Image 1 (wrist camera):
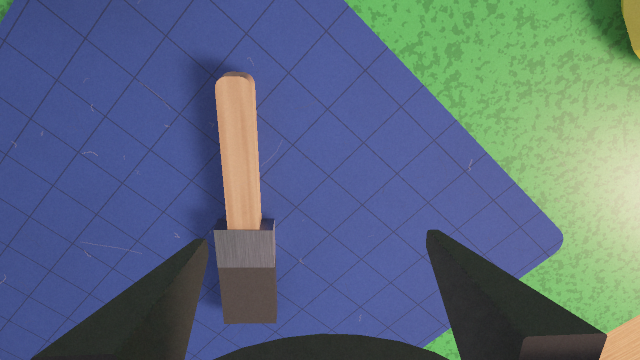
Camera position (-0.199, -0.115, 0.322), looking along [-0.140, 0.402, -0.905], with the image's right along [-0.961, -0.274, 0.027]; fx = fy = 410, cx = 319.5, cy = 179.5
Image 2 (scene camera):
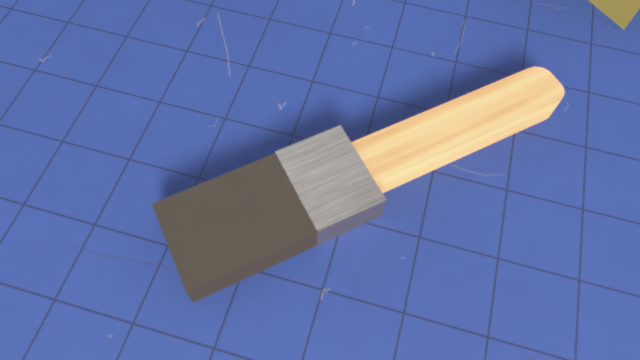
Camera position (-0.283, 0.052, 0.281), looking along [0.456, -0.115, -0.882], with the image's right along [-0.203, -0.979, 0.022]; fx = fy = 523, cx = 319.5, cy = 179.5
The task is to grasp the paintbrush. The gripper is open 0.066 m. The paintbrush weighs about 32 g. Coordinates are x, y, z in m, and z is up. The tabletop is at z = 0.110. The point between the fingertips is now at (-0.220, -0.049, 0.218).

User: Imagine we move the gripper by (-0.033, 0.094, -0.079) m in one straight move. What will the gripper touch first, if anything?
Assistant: Nothing

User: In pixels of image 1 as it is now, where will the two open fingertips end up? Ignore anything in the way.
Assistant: (267, 311) and (381, 307)
